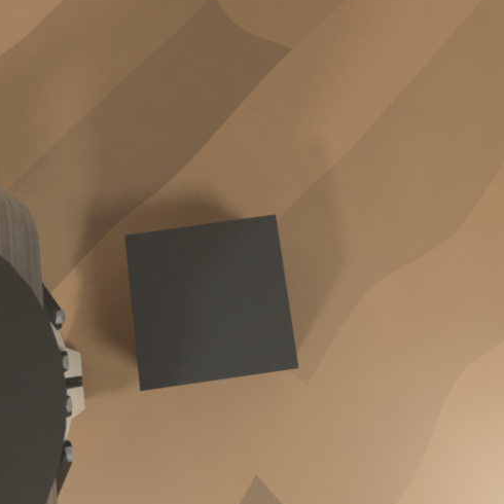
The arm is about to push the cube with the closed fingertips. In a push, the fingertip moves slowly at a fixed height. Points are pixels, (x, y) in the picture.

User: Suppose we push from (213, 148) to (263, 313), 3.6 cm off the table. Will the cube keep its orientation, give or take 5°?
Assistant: No
